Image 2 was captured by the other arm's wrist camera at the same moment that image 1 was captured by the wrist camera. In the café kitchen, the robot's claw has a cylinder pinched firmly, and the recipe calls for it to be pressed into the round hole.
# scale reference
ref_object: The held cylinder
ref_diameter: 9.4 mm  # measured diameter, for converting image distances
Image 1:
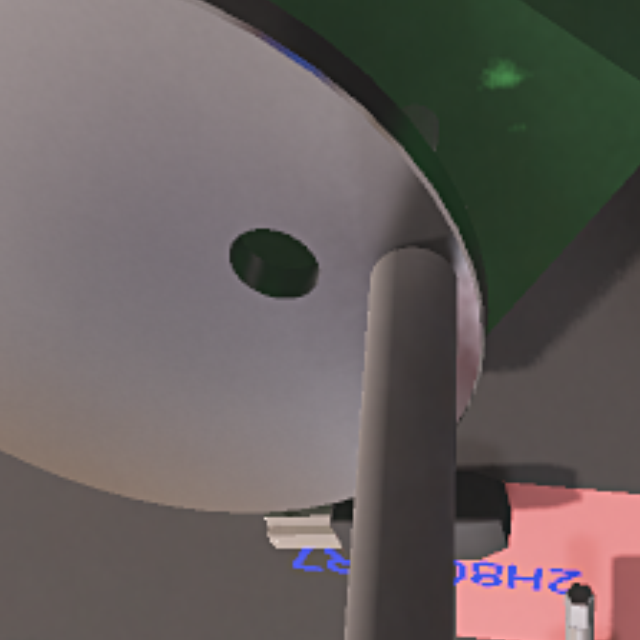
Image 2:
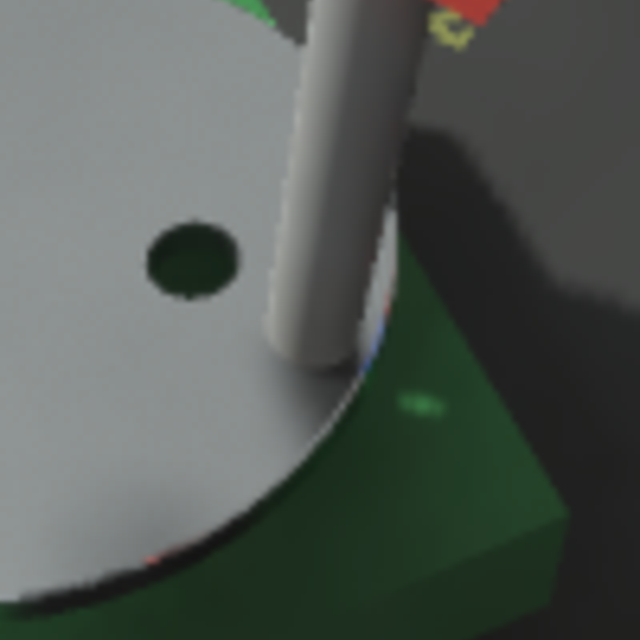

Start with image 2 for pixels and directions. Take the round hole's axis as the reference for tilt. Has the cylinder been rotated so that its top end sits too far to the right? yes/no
yes

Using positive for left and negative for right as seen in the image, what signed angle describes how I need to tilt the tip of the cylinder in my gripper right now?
-7°

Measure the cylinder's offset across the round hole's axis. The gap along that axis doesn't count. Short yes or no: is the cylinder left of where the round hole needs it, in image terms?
No

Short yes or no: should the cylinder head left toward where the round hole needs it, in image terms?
Yes

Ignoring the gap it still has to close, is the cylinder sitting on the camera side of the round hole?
Yes
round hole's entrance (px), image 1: (274, 265)
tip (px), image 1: (414, 283)
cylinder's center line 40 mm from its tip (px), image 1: (401, 588)
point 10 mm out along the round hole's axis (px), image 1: (256, 334)
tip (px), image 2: (312, 327)
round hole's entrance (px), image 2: (193, 260)
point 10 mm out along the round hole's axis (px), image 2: (184, 200)
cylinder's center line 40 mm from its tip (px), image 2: (363, 54)
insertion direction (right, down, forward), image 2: [-0.01, 0.59, 0.81]
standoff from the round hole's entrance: 1 mm
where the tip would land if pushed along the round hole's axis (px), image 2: (313, 331)
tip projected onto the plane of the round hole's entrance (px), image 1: (415, 278)

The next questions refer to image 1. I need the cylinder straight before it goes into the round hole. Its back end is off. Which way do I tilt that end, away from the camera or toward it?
Away from the camera.

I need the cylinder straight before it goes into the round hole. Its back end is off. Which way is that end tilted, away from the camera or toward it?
Toward the camera.

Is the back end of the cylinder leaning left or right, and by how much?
Right, 5°

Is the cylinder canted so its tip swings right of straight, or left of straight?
Left
